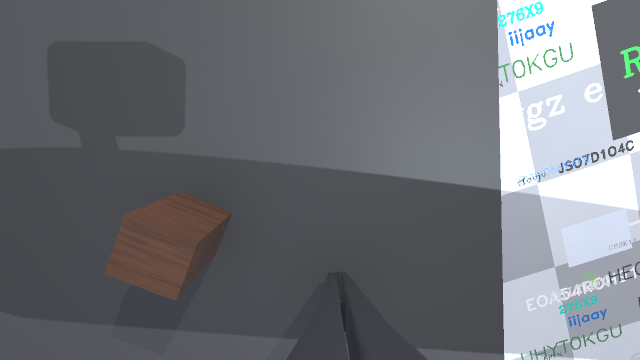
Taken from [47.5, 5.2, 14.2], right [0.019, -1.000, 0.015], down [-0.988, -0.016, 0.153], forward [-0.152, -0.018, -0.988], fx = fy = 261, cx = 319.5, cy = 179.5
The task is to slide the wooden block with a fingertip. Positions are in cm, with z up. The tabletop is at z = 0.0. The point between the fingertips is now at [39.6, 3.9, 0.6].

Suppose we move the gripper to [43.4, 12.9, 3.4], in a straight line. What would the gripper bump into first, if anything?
The wooden block

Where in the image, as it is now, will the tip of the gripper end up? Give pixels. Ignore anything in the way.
[133, 233]

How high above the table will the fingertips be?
3.4 cm
